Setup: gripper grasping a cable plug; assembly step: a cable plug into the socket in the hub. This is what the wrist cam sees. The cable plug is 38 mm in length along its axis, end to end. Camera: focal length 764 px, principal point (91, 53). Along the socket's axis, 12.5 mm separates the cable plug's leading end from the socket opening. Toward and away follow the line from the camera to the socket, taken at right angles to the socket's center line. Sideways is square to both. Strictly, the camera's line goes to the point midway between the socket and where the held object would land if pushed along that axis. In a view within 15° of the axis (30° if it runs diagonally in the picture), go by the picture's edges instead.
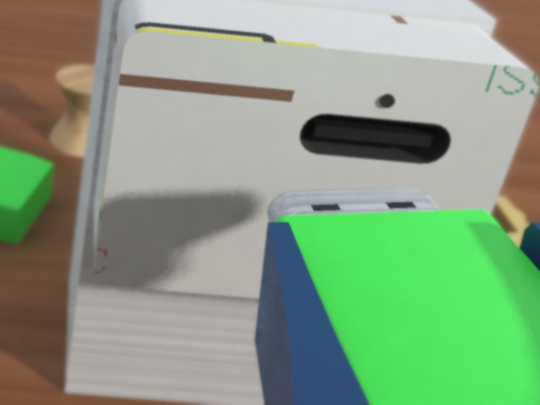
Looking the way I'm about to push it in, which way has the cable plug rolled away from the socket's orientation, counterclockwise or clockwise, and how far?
Counterclockwise, 6°.
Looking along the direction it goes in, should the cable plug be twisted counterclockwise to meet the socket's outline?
No.
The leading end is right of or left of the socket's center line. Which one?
Left
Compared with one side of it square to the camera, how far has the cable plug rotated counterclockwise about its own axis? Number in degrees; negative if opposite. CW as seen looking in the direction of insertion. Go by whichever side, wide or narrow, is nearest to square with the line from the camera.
-33
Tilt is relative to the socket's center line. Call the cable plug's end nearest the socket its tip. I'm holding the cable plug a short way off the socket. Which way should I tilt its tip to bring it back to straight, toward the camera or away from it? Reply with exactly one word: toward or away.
away
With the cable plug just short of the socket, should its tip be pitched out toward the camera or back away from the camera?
Back away from the camera
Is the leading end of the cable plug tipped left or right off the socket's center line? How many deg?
Left, 2°
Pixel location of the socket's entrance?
(375, 139)
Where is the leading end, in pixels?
(348, 207)
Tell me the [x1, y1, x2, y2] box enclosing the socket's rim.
[299, 113, 451, 164]
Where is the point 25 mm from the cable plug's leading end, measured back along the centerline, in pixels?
(442, 363)
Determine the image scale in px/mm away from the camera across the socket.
6.1
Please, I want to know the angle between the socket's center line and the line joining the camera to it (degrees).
36°
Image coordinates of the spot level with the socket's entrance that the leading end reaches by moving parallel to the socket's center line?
(320, 154)
